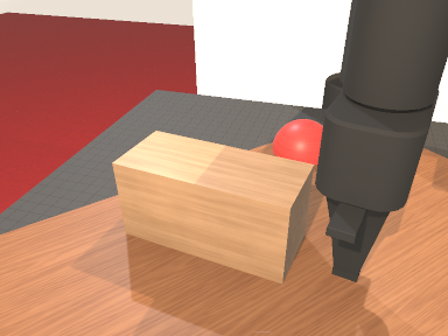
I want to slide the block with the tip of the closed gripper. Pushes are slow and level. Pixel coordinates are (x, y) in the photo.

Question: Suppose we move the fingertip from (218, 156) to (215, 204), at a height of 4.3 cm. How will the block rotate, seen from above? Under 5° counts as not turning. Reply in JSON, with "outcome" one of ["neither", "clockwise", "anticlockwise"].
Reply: {"outcome": "neither"}
